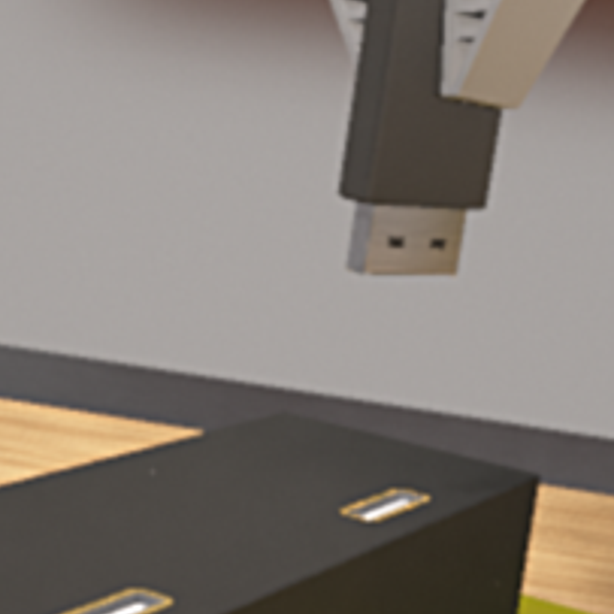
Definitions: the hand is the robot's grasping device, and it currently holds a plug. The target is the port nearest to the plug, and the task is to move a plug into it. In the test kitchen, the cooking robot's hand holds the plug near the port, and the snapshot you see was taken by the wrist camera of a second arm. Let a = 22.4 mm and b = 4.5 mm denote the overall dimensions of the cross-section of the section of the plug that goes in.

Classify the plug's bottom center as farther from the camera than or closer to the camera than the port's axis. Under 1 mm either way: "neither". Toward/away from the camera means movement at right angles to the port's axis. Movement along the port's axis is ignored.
Closer
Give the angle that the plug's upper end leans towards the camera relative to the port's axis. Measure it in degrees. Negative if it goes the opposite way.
0
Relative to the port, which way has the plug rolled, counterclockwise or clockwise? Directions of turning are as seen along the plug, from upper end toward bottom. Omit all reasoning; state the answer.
Clockwise
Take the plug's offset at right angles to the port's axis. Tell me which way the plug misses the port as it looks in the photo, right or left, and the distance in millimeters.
Left, 3 millimeters
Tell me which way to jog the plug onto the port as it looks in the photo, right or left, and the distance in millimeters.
Right, 3 millimeters
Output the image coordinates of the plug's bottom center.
[402, 272]
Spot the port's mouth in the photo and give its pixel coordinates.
[386, 504]
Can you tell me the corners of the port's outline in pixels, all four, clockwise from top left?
[344, 512], [400, 490], [426, 497], [370, 519]
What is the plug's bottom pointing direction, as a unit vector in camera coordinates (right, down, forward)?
[-0.14, 0.98, 0.16]
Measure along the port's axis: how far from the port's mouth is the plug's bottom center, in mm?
40 mm
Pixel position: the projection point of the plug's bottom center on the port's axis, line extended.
[421, 270]
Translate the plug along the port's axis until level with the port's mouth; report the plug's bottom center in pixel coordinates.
[366, 511]
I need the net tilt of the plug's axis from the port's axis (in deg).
1°
